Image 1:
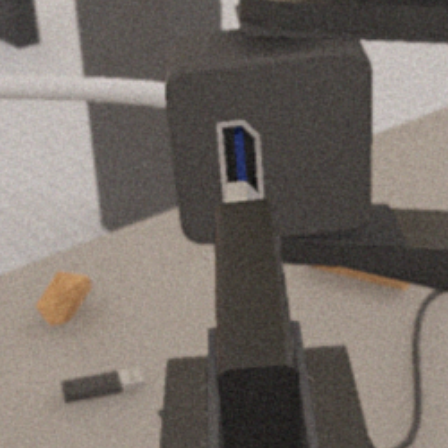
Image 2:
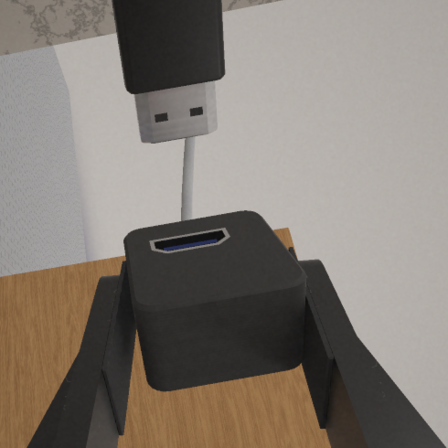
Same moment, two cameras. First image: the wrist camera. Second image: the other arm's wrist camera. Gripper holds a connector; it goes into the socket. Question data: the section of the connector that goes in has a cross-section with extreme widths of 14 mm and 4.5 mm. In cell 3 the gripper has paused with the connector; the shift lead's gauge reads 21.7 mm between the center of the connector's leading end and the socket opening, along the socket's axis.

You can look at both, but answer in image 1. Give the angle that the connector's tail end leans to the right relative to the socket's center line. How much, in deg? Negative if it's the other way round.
0
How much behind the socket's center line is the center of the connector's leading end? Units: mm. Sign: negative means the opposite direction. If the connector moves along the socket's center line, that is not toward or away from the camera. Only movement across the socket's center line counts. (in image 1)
0.0
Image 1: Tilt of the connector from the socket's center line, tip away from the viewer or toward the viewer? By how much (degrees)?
0°
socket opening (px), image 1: (241, 168)
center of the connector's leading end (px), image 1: (245, 226)
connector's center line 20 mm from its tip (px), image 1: (250, 294)
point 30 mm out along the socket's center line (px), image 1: (247, 252)
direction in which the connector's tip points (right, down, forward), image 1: [0.06, -0.57, 0.82]
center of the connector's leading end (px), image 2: (179, 136)
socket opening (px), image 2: (190, 241)
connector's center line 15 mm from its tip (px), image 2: (170, 45)
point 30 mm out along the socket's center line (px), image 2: (174, 87)
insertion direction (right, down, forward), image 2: [0.14, 0.84, 0.53]
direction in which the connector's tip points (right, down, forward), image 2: [0.14, 0.84, 0.53]
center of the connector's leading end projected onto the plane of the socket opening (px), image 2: (190, 241)
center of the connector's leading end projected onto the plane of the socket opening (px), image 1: (241, 168)
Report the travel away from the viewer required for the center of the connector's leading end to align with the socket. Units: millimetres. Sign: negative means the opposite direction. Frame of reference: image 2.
0.0
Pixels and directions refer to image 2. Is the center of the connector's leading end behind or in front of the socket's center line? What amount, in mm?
0.0 mm
